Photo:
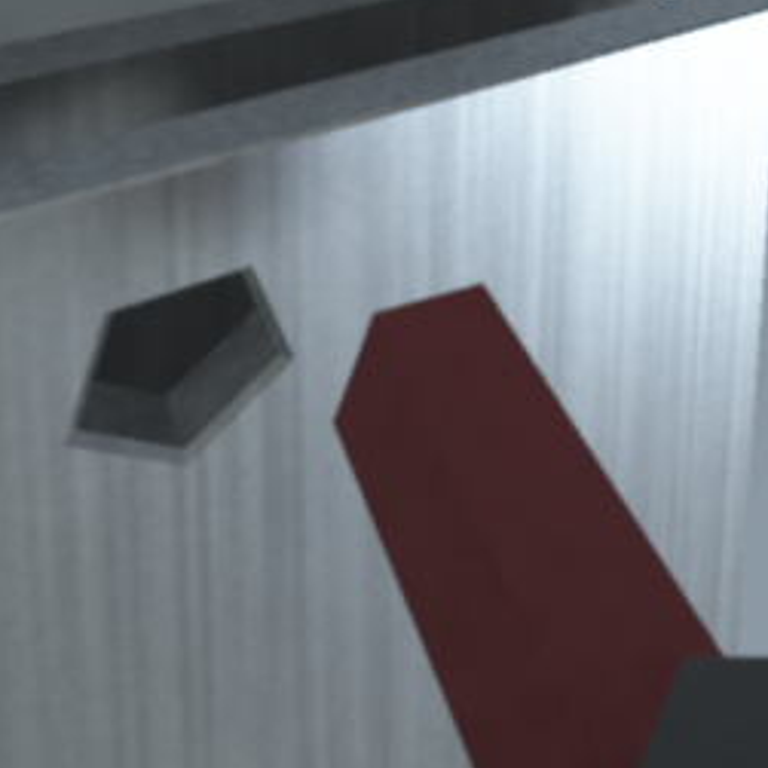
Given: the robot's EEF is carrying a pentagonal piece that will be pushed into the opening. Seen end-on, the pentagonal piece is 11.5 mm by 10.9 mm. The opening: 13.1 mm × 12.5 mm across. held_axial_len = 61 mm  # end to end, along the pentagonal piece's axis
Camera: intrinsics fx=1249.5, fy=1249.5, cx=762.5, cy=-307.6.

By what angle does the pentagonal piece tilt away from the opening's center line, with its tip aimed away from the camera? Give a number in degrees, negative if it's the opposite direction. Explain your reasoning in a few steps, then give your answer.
Tip at [422, 361]
20 mm back along its center line: [548, 600]
If it were straight, that would be at [568, 595]
The difference has a component of 9.7 px towards the camera
At about 13.3 px/mm, that's 9.7 / 13.3 = 0.7 mm
Its back end leans asin(0.7 / 20) = 2° that way, so its tip points away from the camera
Answer: 2

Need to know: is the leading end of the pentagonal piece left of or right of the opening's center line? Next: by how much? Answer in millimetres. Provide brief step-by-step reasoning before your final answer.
Tip at [422, 361], opening at [183, 369]
Gap along the axis ≈ 14.0 mm
Pushed straight in, it lands at [349, 244]
Its miss has a component of 205.0 px right
Scale that way ≈ 16.37 px/mm
Offset = 205.0 / 16.37 = 12.5 mm
Answer: right, 12.5 mm

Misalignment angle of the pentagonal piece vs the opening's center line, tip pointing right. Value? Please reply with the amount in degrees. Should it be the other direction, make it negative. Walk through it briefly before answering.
Tip at [422, 361]
20 mm back along its center line: [548, 600]
If it were straight, that would be at [568, 595]
The difference has a component of 21.5 px left
At about 22.07 px/mm, that's 21.5 / 22.07 = 1.0 mm
Its back end leans asin(1.0 / 20) = 3° that way, so its tip points right
Answer: 3

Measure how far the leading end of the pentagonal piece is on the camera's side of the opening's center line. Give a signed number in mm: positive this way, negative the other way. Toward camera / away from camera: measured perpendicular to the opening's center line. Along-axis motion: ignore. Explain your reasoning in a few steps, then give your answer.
Tip at [422, 361], opening at [183, 369]
Gap along the axis ≈ 14.0 mm
Pushed straight in, it lands at [349, 244]
Its miss has a component of 15.0 px towards the camera
Scale that way ≈ 11.33 px/mm
Offset = 15.0 / 11.33 = 1.3 mm
Answer: 1.3

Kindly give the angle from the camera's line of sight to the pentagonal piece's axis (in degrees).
41°

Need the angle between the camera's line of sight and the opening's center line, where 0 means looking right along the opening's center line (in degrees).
39°

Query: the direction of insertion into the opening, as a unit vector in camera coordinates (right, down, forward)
[-0.59, -0.19, 0.78]

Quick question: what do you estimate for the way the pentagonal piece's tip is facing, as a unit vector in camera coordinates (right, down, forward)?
[-0.55, -0.18, 0.82]

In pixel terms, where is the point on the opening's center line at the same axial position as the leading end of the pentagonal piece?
[237, 512]
